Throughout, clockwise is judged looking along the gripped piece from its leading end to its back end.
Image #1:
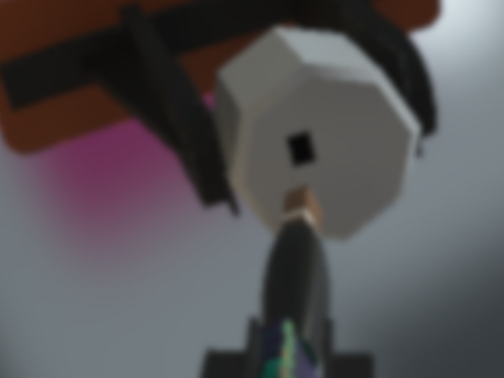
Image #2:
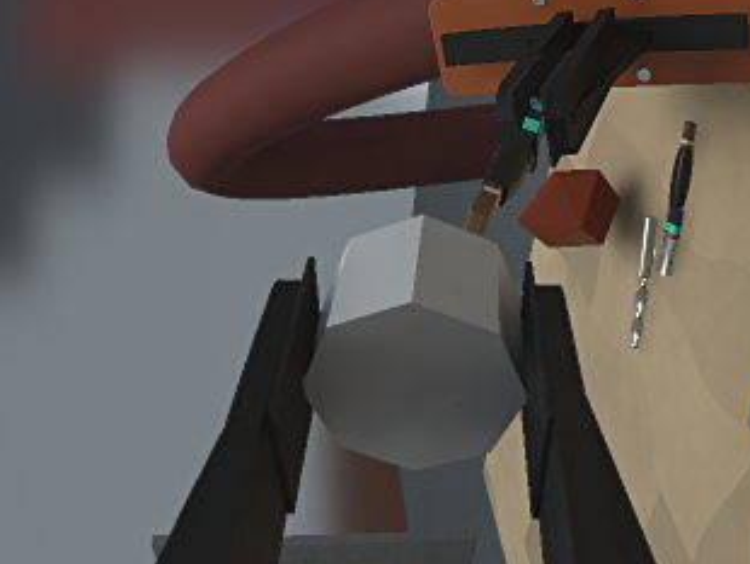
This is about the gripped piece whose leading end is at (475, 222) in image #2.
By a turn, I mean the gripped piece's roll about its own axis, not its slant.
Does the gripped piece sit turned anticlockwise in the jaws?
No
